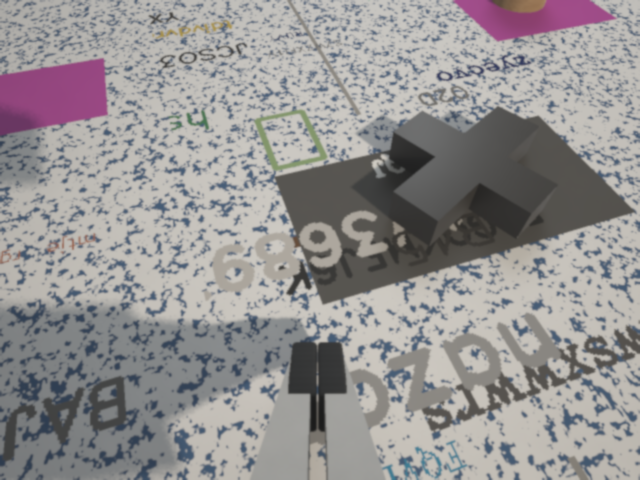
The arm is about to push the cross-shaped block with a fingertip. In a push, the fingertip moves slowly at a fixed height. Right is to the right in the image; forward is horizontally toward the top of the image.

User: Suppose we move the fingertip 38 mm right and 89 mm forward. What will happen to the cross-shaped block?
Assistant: It slides, and turns clockwise by about 25° (seen from above).

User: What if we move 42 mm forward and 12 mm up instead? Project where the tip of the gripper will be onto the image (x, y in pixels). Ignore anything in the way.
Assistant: (317, 227)

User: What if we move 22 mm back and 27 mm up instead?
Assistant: (316, 403)

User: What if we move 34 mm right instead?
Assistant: (425, 357)

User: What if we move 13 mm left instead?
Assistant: (276, 357)

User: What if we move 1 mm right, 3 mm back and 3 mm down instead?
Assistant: (320, 370)
